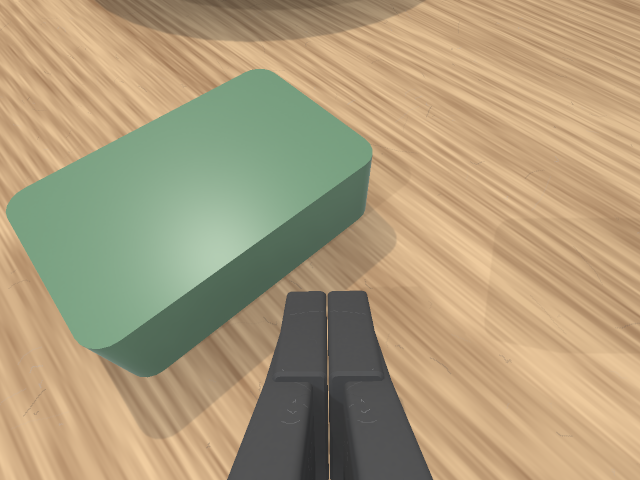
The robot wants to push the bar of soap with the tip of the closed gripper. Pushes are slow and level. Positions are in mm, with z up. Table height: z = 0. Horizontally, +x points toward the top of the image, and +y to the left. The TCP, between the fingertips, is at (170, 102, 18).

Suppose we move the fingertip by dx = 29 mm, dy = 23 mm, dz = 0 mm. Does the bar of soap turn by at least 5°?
No.

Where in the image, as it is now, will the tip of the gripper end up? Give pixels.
(236, 226)

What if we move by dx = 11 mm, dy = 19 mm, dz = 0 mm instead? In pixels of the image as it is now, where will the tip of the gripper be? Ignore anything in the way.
(245, 294)

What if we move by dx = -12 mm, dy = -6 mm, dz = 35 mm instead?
(373, 344)
